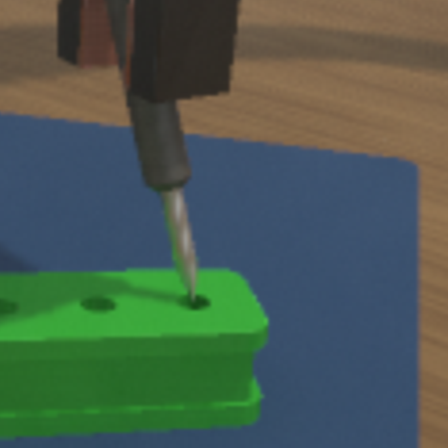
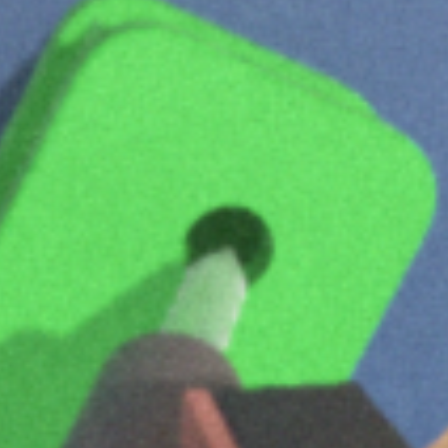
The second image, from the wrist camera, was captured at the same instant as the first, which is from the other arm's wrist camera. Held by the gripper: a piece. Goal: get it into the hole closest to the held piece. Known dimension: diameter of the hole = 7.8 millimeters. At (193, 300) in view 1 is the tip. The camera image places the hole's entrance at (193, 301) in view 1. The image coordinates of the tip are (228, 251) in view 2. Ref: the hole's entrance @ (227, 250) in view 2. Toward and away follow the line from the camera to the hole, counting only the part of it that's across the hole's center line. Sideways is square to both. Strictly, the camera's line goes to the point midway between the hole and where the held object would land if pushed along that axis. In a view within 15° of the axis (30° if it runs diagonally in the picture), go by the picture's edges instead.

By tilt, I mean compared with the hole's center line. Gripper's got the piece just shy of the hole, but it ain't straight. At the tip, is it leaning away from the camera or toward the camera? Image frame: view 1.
Toward
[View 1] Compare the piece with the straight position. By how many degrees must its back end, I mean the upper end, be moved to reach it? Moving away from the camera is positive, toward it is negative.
-9.9°
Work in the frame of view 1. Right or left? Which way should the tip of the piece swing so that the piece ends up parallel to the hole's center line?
Left
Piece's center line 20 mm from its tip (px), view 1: (174, 212)
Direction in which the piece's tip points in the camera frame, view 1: [0.20, 0.96, 0.17]
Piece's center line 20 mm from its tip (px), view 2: (187, 355)
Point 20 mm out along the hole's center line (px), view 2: (272, 327)
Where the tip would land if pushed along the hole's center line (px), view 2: (227, 250)
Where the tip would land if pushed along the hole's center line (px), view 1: (193, 301)
